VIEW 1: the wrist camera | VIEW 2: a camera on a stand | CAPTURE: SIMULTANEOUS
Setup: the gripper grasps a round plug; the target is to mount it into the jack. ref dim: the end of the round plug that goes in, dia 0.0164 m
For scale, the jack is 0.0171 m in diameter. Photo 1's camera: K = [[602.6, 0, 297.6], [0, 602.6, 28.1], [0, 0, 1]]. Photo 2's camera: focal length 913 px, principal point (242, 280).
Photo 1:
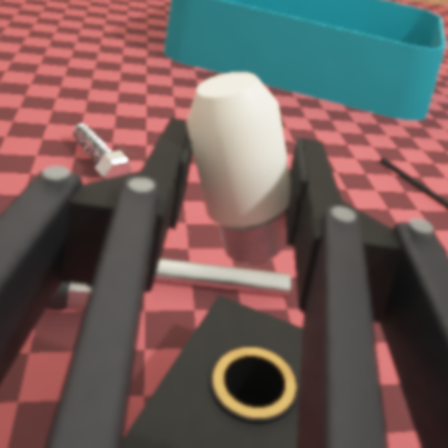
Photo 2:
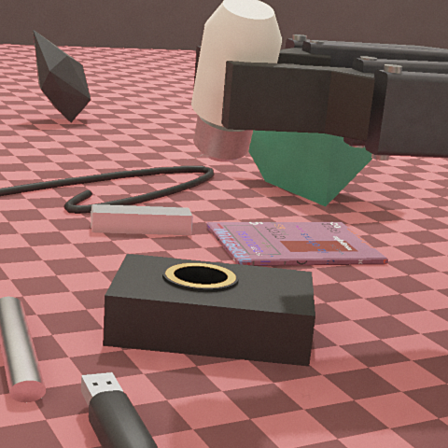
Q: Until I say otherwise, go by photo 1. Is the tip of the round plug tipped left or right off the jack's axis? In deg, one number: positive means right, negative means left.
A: 19

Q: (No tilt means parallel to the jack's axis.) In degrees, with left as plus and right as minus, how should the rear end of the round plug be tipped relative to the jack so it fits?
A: -19°

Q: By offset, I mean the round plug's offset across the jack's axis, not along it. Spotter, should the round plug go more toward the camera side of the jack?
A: No

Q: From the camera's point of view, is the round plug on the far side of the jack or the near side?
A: The near side

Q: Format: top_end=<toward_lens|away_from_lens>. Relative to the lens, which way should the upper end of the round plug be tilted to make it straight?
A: top_end=away_from_lens

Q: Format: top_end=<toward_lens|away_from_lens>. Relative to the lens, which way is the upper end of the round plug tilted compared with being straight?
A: top_end=toward_lens
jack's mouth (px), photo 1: (254, 380)
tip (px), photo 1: (258, 249)
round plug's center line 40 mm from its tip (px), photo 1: (230, 101)
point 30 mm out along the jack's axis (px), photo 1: (275, 286)
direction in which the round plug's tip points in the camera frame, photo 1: [0.14, 0.95, 0.28]
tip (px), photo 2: (219, 151)
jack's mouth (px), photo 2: (200, 275)
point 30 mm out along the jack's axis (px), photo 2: (208, 181)
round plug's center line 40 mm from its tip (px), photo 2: (245, 22)
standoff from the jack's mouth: 41 mm
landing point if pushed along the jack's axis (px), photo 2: (209, 281)
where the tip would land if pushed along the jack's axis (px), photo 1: (231, 381)
